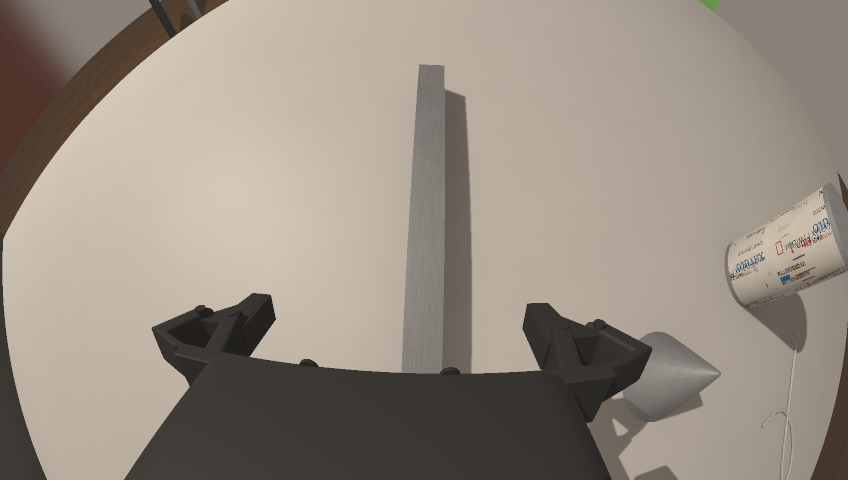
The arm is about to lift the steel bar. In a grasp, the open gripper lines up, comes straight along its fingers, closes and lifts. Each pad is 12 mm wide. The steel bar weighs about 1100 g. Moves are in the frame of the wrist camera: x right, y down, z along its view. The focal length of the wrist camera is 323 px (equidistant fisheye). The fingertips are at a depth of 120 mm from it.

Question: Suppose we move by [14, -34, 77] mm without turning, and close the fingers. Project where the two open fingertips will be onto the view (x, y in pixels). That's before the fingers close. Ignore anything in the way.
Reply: [348, 229] and [510, 233]

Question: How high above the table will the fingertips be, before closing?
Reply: 9 mm

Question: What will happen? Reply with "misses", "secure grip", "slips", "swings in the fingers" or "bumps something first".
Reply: secure grip

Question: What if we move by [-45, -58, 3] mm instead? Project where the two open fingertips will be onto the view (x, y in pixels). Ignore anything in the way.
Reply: [198, 173] and [411, 167]

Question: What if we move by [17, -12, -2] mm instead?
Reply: [307, 280] and [566, 285]

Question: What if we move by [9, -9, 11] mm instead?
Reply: [302, 282] and [537, 288]
